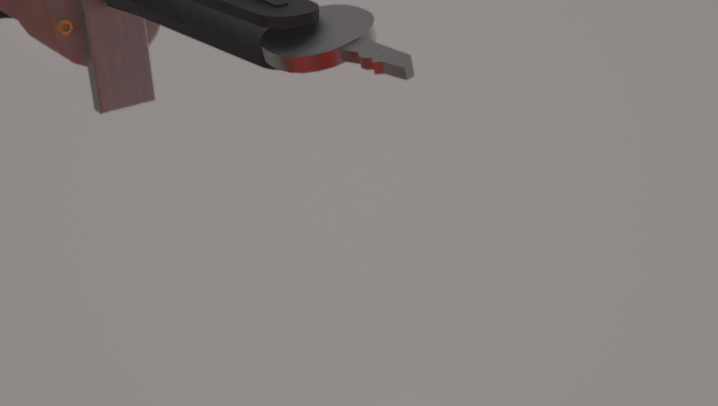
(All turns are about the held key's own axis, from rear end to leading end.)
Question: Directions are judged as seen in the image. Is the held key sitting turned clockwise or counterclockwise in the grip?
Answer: counterclockwise
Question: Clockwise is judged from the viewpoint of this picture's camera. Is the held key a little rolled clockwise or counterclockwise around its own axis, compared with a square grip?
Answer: counterclockwise
